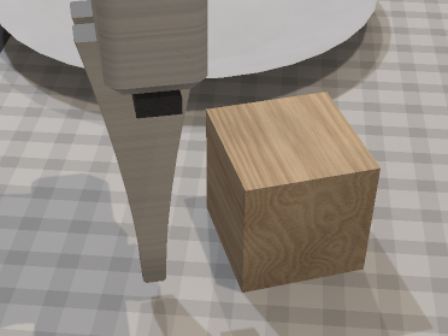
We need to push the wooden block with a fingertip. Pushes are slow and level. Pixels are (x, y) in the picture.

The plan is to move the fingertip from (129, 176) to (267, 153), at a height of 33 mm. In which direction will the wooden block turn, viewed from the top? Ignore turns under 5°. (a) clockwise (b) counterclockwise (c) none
a
